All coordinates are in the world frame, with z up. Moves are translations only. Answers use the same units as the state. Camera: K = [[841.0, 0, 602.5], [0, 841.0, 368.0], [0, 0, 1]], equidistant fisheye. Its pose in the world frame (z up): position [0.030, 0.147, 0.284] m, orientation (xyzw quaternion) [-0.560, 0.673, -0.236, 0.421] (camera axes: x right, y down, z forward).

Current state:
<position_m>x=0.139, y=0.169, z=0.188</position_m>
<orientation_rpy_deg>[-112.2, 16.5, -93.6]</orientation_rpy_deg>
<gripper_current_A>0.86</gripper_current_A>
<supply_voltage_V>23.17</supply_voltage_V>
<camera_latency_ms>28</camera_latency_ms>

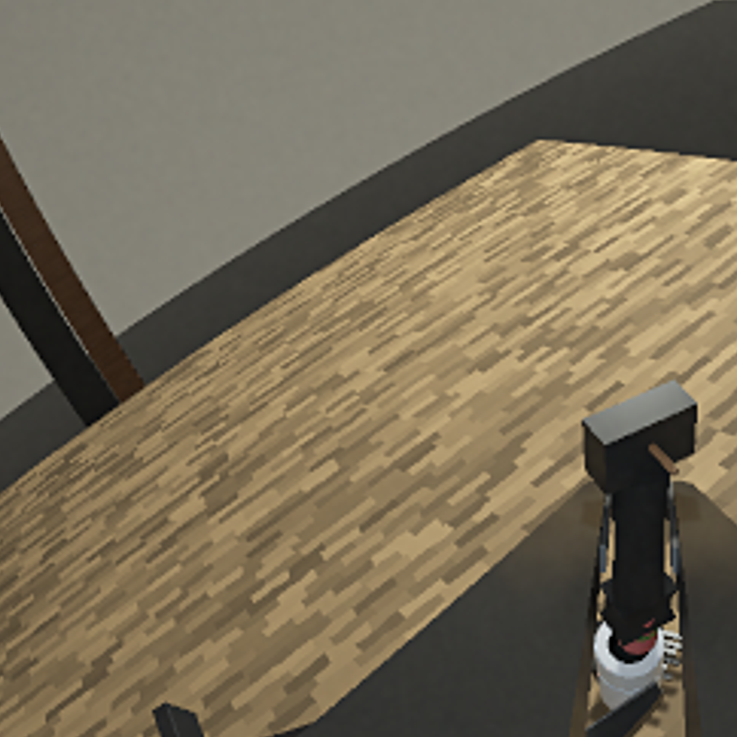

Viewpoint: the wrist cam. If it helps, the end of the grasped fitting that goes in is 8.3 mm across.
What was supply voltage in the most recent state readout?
23.17 V

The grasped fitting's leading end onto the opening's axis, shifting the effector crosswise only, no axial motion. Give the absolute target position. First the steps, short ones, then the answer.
Now at x=0.139, y=0.169, z=0.188
Move by x=-0.001, y=0.002, z=0.000
x: 0.139 - 0.001 = 0.138
y: 0.169 + 0.002 = 0.171
z: 0.188 + 0.000 = 0.188
Answer: x=0.138, y=0.171, z=0.188
